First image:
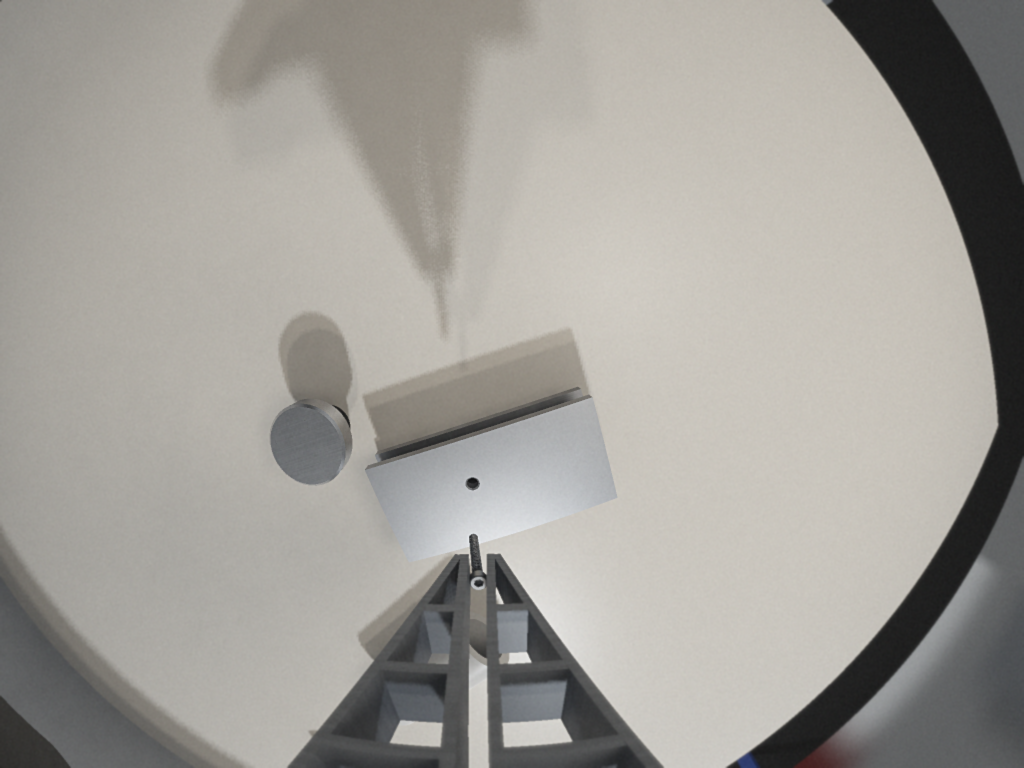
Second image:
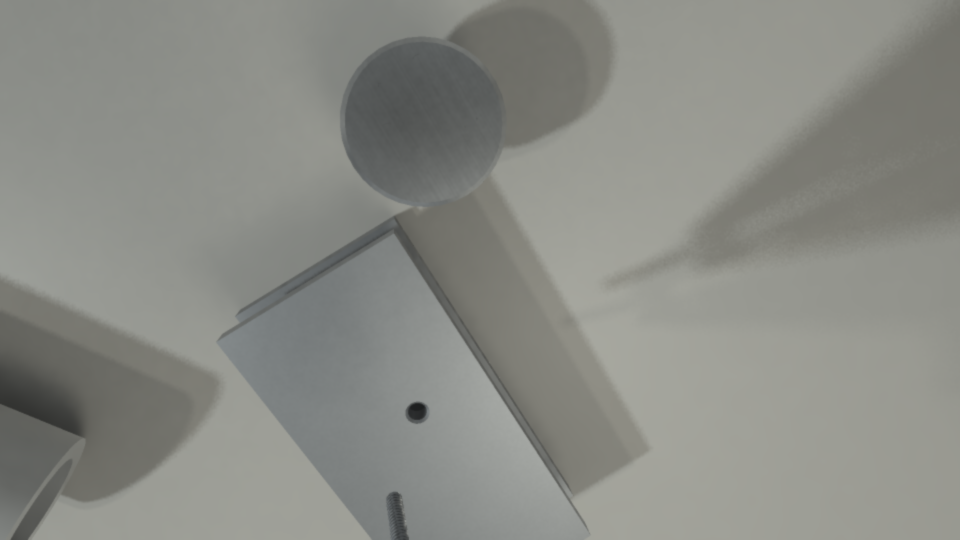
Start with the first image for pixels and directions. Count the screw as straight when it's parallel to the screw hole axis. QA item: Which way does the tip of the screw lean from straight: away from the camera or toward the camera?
The tip leans 5° away from the camera.
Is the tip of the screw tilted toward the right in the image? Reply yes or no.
no
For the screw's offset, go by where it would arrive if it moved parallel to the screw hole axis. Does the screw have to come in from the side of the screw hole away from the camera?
Yes
